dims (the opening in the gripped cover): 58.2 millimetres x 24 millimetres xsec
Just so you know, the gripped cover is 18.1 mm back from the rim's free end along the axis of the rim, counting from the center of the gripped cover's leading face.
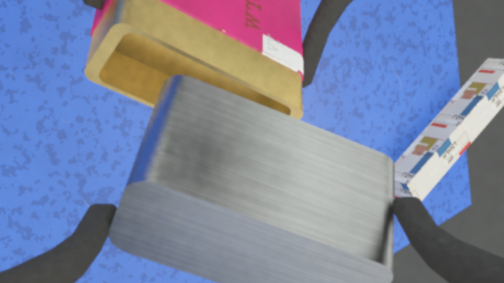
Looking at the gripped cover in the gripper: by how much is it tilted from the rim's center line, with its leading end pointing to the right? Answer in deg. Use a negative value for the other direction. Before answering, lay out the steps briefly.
Leading end at (269, 151)
30 mm back along its center line: (252, 244)
If it were straight, that would be at (269, 252)
The difference has a component of 18.2 px to the left
At about 4.35 px/mm, that's 18.2 / 4.35 = 4.2 mm
Its rear end leans asin(4.2 / 30) = 8° that way, so its leading end points to the right
So: 8
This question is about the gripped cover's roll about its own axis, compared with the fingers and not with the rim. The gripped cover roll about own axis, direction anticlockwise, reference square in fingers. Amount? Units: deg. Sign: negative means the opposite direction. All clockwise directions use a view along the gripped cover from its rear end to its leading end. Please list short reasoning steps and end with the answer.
Across its leading end, its midline runs from (153, 106) to (376, 192)
Square in the fingers, that would run from (151, 139) to (390, 162)
So it's rolled about 22° clockwise
So: -22
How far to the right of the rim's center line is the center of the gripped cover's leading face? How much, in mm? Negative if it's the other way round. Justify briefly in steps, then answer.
Leading end at (269, 151), rim at (197, 94)
Gap along the axis ≈ 18.1 mm
Pushed straight on, it lands at (269, 99)
Its miss has a component of 71.3 px to the right
Scale that way ≈ 3.7 px/mm
Offset = 71.3 / 3.7 = 19.3 mm
So: 19.3
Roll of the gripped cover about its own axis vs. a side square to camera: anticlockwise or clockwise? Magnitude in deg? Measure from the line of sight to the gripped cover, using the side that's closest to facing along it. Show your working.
Across its leading end, its midline runs from (153, 106) to (376, 192)
Square to the camera, that would run from (150, 129) to (387, 173)
So it's rolled about 15° clockwise
So: 15° clockwise
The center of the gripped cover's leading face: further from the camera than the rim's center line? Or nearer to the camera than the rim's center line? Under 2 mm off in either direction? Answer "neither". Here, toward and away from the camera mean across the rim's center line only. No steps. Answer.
neither
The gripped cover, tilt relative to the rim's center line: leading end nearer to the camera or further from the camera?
Further
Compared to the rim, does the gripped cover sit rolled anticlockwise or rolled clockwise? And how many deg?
13° anticlockwise
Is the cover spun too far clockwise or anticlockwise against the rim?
anticlockwise
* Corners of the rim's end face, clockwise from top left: (116, 18), (308, 112), (261, 154), (80, 76)
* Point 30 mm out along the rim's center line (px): (190, 184)
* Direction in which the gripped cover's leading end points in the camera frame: [0.13, -0.77, 0.63]
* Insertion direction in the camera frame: [0.00, -0.83, 0.55]
